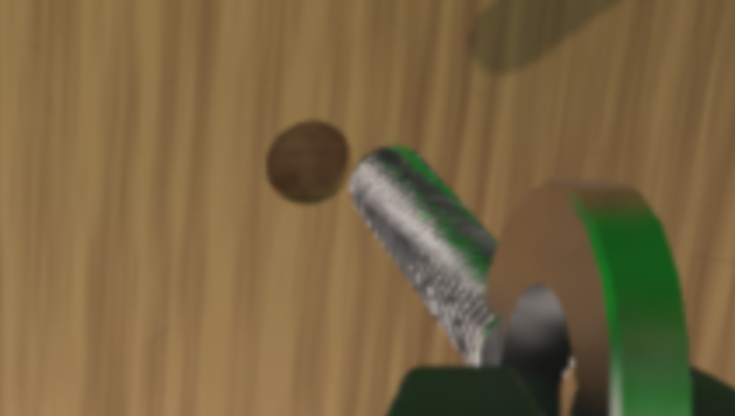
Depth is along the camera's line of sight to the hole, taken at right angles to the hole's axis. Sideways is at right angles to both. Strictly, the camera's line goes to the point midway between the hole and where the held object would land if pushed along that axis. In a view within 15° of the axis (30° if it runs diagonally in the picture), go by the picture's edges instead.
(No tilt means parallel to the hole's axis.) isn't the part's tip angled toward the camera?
yes

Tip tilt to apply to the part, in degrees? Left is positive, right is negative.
-2°

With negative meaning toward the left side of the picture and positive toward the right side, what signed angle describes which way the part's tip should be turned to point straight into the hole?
+2°

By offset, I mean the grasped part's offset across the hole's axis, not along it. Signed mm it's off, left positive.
-3.6 mm

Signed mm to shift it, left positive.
3.6 mm

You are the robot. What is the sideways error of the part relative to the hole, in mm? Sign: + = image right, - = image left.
+3.6 mm
